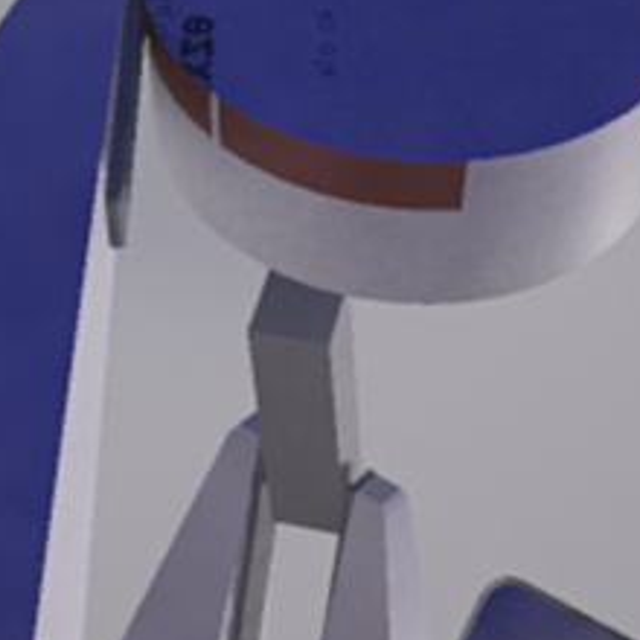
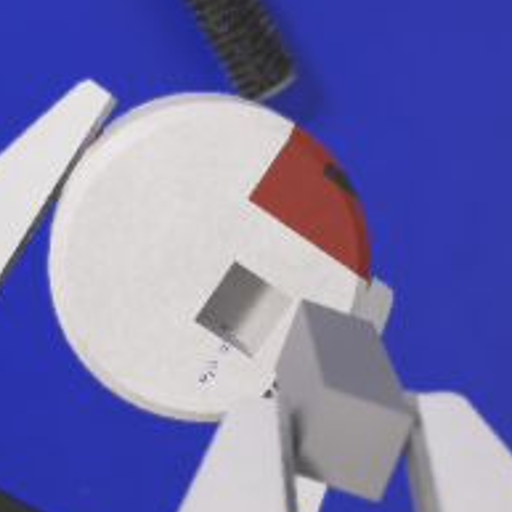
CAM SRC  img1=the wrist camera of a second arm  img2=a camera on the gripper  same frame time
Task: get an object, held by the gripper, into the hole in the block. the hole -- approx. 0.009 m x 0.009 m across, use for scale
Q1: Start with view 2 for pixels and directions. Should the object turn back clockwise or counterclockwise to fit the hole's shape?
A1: clockwise
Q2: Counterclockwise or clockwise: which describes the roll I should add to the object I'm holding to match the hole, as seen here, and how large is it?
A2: Clockwise, 15.4°.
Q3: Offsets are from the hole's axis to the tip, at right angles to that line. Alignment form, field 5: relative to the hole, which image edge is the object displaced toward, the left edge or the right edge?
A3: Right edge
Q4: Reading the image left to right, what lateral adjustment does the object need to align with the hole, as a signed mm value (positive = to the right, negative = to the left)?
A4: -4.7 mm
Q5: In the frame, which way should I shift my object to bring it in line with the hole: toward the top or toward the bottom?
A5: bottom
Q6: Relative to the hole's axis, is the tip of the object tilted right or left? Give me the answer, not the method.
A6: right
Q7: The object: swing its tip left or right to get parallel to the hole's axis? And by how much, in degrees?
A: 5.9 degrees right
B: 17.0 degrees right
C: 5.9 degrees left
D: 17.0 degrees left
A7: C
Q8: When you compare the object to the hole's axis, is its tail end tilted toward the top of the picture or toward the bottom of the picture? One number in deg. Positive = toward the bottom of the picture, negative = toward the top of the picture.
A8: 1.1
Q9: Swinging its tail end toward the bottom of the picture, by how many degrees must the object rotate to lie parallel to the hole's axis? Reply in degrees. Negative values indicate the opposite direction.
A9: -1.1
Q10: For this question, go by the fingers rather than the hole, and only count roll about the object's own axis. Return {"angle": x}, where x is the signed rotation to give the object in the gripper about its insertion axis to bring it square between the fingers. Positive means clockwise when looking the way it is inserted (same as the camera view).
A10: {"angle": -20.8}
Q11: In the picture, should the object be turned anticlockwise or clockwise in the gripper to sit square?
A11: anticlockwise
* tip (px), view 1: (298, 305)
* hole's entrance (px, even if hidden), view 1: (330, 131)
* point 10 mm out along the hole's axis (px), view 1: (327, 215)
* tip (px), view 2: (323, 345)
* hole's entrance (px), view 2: (243, 310)
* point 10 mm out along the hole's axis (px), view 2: (254, 330)
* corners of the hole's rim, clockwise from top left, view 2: (234, 260), (293, 300), (252, 358), (193, 320)
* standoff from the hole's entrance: 28.6 mm
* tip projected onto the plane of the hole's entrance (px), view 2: (281, 286)
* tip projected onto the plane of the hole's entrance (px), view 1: (301, 86)
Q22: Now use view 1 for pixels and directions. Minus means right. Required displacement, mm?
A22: -2.4 mm
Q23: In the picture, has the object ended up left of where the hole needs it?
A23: Yes
